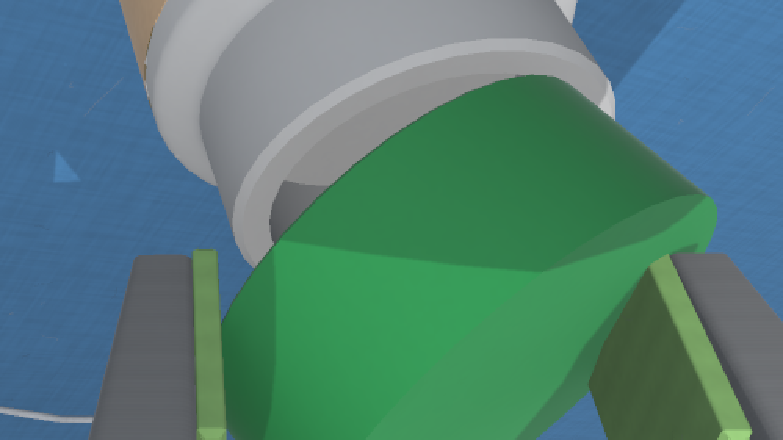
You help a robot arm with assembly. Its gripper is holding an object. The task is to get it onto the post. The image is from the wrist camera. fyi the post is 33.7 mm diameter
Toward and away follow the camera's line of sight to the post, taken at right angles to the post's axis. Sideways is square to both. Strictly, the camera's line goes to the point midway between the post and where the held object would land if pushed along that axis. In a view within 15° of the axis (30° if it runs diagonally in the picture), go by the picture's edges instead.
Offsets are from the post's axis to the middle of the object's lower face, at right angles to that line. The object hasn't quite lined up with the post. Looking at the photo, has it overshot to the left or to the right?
It has overshot to the left.
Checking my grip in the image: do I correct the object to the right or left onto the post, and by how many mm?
Right, 5 mm
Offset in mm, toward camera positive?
2 mm
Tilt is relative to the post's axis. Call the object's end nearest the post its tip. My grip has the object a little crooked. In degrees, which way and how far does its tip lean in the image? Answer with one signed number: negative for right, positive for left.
19°
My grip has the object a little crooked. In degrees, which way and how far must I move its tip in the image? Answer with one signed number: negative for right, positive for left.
-19°
